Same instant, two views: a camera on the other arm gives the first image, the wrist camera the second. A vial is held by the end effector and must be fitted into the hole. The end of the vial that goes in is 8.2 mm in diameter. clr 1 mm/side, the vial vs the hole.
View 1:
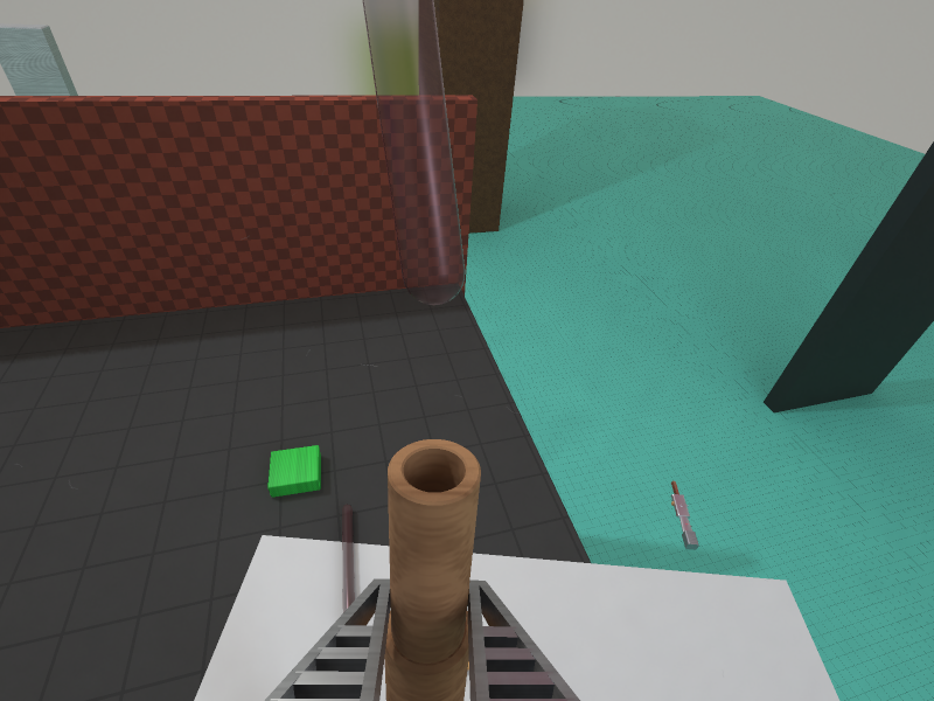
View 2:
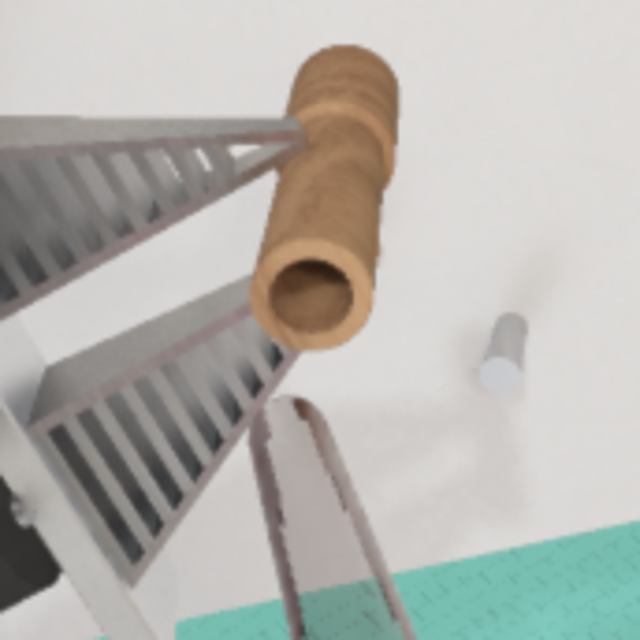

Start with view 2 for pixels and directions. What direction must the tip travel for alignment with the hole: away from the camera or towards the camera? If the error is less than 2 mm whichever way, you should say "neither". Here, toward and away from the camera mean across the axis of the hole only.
neither

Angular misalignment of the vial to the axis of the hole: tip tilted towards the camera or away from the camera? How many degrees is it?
18 degrees away

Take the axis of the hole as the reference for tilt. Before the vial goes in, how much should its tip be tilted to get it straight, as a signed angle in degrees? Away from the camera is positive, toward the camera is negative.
-18°

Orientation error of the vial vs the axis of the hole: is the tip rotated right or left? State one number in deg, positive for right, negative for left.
-8

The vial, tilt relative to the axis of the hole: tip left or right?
Left
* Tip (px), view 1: (437, 304)
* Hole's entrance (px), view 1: (434, 467)
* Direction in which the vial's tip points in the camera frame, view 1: [0.12, 0.97, 0.22]
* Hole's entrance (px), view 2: (311, 297)
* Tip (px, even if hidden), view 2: (285, 426)
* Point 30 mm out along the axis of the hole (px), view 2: (288, 434)
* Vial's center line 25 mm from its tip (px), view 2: (310, 504)
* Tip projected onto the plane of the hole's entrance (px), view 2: (308, 295)
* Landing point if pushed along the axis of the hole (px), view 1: (431, 468)
